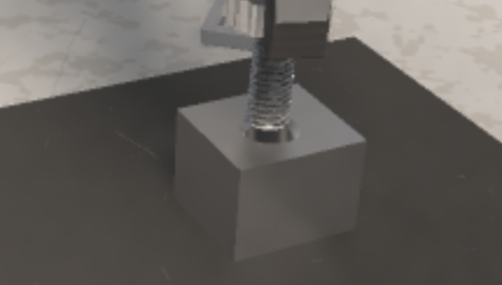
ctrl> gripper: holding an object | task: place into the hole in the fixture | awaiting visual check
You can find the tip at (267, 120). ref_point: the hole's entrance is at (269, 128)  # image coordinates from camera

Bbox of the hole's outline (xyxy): [246, 117, 293, 140]
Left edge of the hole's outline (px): (246, 126)
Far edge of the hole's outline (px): (270, 117)
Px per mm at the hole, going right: 4.4
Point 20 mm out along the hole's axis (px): (276, 48)
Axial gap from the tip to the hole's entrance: 1.7 mm
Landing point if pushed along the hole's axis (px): (266, 127)
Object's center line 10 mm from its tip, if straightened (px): (270, 81)
